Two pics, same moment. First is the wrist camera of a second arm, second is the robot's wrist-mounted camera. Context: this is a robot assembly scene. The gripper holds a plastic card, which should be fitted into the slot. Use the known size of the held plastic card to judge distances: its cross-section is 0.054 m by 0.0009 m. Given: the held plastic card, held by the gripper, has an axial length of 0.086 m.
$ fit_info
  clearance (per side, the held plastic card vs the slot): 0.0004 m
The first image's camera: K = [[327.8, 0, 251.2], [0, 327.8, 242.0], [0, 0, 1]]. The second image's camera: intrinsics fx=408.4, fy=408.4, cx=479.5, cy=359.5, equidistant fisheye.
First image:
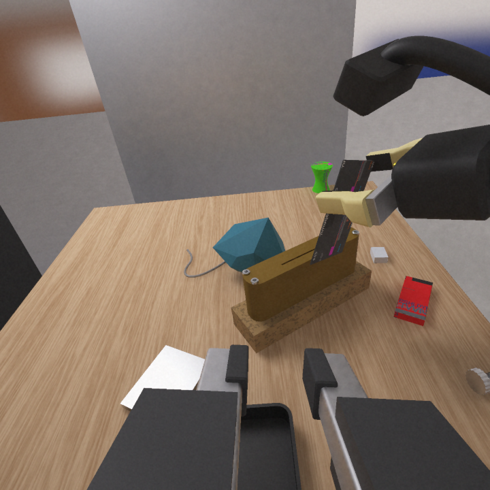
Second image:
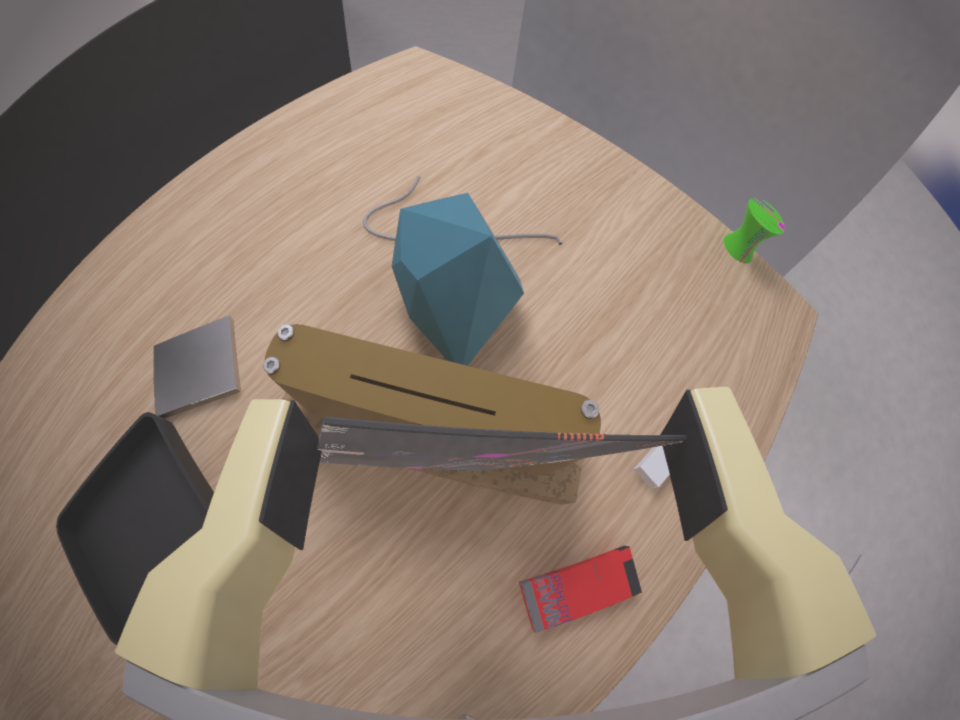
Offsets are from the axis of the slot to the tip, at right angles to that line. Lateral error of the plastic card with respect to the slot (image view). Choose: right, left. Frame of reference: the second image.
Left
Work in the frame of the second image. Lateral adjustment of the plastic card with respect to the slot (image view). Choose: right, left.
Right
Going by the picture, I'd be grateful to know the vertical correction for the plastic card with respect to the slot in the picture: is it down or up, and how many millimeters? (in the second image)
Up, 27 mm
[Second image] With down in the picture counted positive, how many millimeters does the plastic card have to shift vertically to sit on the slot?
-27 mm
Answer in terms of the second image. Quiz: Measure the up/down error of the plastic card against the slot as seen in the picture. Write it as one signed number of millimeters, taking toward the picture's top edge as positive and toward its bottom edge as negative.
-27 mm
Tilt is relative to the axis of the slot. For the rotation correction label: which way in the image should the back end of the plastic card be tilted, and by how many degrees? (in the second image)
Left, 19°
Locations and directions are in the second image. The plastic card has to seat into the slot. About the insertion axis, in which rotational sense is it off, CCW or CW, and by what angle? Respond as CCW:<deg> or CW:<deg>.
CCW:15
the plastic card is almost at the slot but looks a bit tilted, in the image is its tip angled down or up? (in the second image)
its tip is angled up.
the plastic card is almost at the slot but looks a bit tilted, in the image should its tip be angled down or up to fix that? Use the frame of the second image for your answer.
its tip should be angled down.
